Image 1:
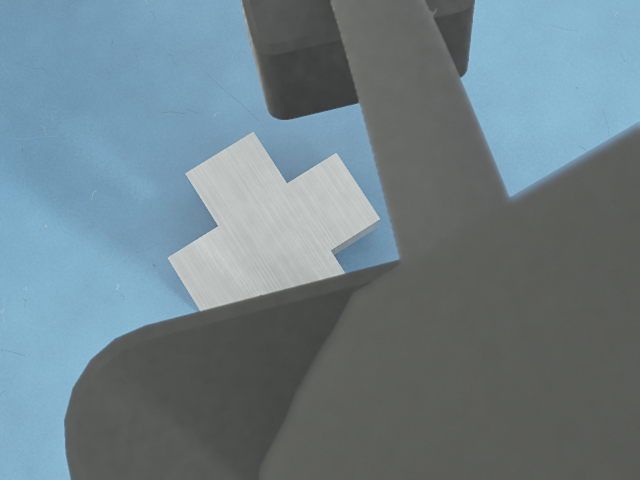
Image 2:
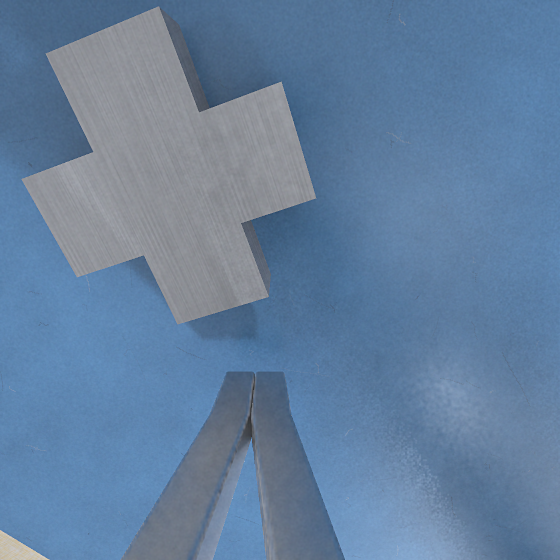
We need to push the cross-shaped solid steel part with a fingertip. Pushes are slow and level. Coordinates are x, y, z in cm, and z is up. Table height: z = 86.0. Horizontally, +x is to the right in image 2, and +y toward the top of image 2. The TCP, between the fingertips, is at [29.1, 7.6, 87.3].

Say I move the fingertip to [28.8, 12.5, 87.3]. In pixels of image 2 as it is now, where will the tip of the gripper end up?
[240, 246]

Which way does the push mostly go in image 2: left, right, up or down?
up

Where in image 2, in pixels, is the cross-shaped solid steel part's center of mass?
[178, 183]

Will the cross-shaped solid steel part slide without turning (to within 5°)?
No.
